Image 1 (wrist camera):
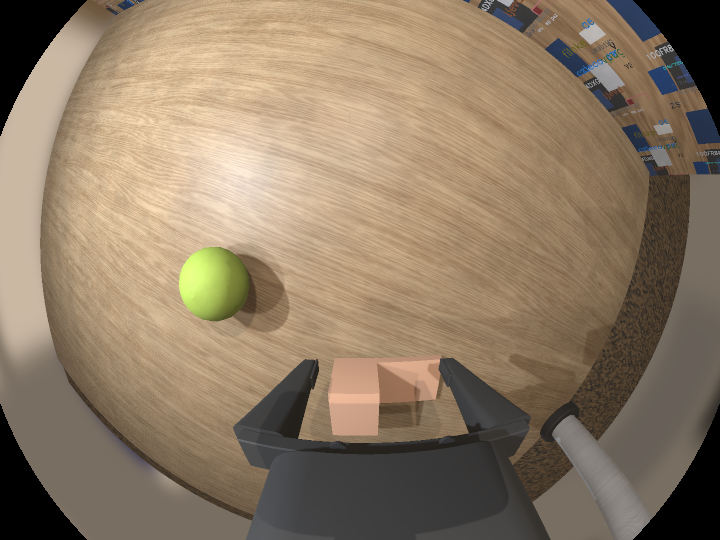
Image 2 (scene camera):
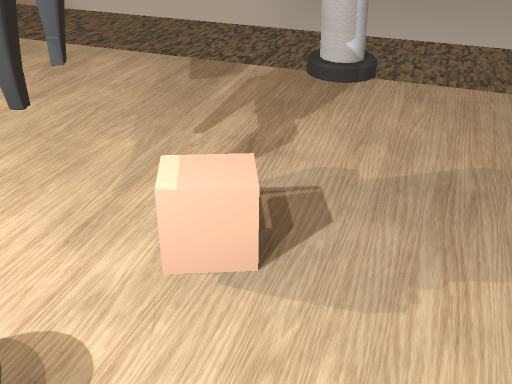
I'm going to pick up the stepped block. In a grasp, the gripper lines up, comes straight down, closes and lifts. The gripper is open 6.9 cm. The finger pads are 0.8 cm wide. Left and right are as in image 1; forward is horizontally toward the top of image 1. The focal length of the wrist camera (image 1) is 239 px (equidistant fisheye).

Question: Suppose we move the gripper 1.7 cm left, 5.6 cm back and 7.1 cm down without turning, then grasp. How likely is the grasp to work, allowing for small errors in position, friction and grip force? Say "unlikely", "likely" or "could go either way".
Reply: unlikely

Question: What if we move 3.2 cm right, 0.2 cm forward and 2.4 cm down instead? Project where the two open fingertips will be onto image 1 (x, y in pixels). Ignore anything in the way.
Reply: (374, 342) and (473, 337)

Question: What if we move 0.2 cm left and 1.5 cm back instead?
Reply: (317, 385) and (432, 384)

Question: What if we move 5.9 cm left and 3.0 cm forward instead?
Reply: (218, 310) and (333, 317)

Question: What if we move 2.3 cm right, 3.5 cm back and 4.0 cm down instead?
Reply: (360, 374) and (446, 370)

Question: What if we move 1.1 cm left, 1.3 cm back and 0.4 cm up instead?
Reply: (300, 386) and (419, 387)

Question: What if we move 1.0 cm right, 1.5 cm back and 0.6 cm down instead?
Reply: (338, 379) and (448, 376)

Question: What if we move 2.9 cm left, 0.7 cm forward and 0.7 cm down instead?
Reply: (273, 344) and (389, 349)

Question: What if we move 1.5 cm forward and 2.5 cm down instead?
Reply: (323, 323) and (431, 322)
